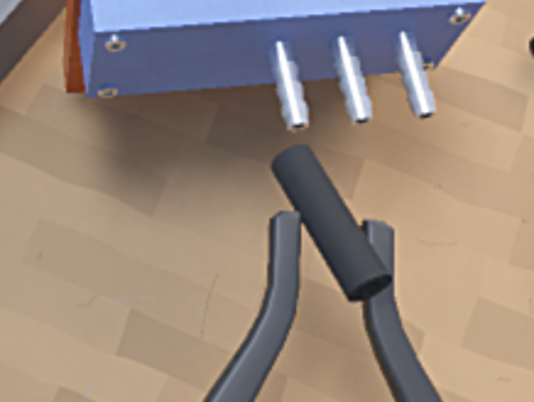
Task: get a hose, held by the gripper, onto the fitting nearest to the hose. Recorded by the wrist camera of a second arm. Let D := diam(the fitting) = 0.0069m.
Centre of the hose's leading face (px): (290, 158)
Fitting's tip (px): (298, 126)
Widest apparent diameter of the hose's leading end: 45 px
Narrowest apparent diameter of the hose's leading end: 21 px
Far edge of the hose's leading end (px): (293, 168)
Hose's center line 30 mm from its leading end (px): (349, 255)
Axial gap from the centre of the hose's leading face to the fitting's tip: 7 mm
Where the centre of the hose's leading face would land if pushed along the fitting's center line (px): (284, 132)
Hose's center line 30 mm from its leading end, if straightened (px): (316, 271)

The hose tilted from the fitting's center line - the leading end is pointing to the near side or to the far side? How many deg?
Far side, 8°

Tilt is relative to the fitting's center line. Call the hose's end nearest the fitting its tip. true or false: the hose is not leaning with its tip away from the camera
false

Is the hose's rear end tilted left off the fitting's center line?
No
